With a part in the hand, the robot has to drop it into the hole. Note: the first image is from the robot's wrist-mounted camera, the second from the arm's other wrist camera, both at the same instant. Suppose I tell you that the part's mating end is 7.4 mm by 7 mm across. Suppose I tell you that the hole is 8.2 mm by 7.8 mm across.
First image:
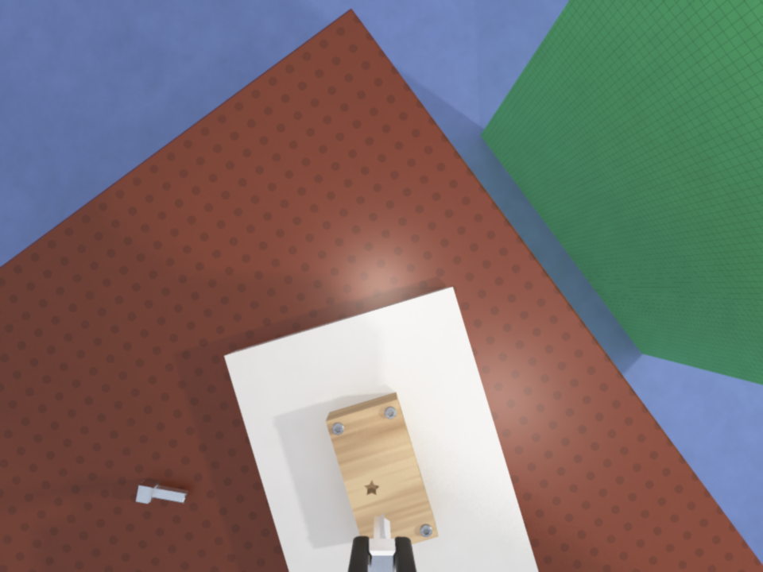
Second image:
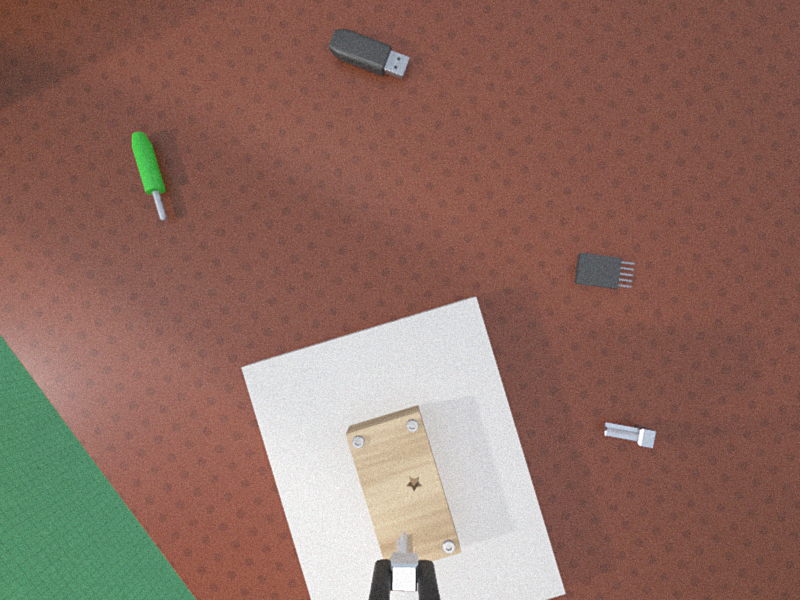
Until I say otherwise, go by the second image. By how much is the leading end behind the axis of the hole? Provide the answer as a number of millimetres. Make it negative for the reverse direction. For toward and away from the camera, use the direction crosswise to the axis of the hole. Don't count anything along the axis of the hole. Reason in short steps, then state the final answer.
The second image: leading end at (405, 538), hole at (414, 483)
The first image: leading end at (380, 520), hole at (371, 488)
Let g be the gap along the axis, d the offset away from the second image's camera, and s the offset to the right in the second image
s ≈ -5.2 mm
In the second image it looks 21.7 mm out along the axis: 0.39 g + 0.92 d + 0.03 s = 21.7
In the first image it looks 12.4 mm out along the axis: 0.43 g - 0.9 d + 0.07 s = 12.4
Solving: g = 42.1 mm, d = 5.9 mm
Answer: 5.9

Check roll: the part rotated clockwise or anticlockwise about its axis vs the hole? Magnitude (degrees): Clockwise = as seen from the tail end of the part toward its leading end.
clockwise, 18 degrees

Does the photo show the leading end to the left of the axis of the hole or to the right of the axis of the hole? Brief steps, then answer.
Leading end at (405, 538), hole at (414, 483)
Gap along the axis ≈ 41.9 mm
Pushed straight in, it lands at (404, 495)
Its miss has a component of 9.9 px to the left
Scale that way ≈ 1.9 px/mm
Offset = 9.9 / 1.9 = 5.2 mm
Answer: left

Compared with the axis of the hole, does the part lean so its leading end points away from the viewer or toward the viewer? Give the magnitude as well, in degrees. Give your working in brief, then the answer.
If it were straight, the part would be seen about 29° from end-on
It's seen about 27° from end-on
Its tail end leans 29 - 27 = 2° toward the viewer, so its leading end points away from the viewer
Answer: away, 2 degrees
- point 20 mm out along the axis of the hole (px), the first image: (370, 508)
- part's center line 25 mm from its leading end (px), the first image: (382, 559)
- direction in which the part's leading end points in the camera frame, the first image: [-0.02, -0.03, 1.00]
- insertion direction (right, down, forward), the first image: [0.00, 0.00, 1.00]
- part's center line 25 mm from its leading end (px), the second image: (404, 573)
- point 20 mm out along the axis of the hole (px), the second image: (415, 500)
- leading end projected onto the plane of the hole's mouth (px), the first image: (380, 477)

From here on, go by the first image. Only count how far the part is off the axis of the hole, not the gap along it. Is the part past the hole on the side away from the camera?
No
